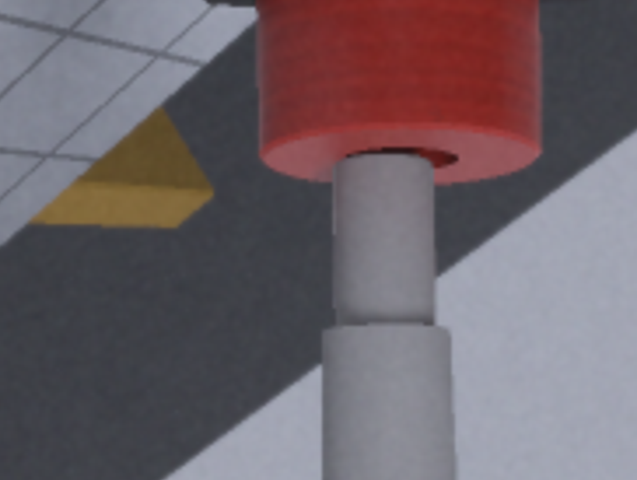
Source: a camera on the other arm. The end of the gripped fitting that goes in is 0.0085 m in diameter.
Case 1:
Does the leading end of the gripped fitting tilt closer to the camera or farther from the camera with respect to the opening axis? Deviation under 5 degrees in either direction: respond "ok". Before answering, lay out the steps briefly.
If it were straight, the gripped fitting would be seen about 79° from end-on
It's seen about 79° from end-on
Its tail end leans 79 - 79 = 0°
=> ok

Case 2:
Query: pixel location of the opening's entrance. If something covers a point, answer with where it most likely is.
[400, 159]

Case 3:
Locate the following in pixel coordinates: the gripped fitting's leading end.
[382, 164]

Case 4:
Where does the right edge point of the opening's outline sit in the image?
[458, 159]

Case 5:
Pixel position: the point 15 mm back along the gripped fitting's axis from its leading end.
[386, 345]

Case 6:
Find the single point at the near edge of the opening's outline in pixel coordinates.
[400, 147]

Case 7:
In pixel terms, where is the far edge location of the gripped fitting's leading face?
[382, 173]

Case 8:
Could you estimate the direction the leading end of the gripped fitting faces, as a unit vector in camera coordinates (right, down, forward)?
[-0.02, -1.00, -0.10]

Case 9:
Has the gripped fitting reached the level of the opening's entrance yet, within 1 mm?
yes

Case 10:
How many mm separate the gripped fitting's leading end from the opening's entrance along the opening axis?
0.2 mm

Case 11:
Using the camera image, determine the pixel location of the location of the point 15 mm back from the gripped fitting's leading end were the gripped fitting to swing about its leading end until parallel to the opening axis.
[385, 345]

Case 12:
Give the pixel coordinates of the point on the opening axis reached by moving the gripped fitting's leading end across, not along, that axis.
[400, 161]

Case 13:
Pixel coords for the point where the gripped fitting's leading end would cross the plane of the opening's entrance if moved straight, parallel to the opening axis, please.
[382, 162]
